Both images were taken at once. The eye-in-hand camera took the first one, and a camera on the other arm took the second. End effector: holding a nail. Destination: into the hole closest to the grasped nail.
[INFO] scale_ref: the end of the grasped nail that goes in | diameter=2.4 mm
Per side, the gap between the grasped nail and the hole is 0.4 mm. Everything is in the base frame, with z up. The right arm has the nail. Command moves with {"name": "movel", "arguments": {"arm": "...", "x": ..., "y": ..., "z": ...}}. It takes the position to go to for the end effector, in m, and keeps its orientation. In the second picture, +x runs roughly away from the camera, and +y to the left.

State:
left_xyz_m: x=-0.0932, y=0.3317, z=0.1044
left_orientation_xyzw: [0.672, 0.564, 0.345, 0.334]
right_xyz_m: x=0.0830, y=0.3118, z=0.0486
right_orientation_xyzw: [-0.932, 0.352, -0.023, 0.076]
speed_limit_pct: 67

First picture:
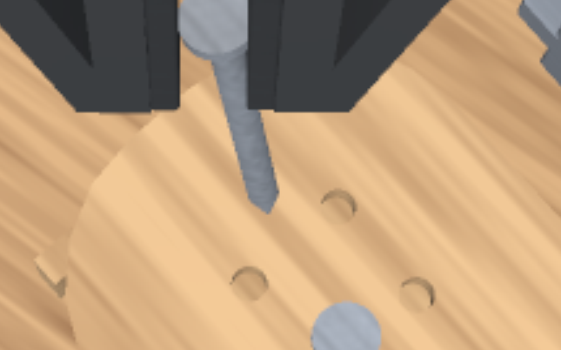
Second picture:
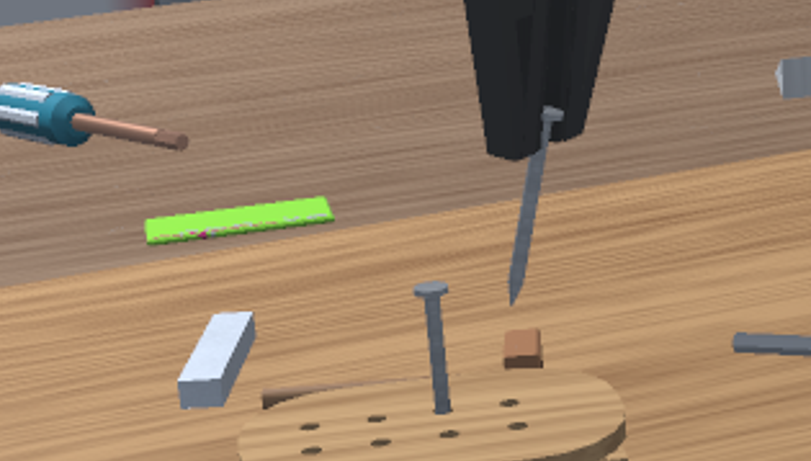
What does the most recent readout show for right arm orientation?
[-0.932, 0.352, -0.023, 0.076]
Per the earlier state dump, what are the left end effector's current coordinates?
x=-0.0932, y=0.3317, z=0.1044
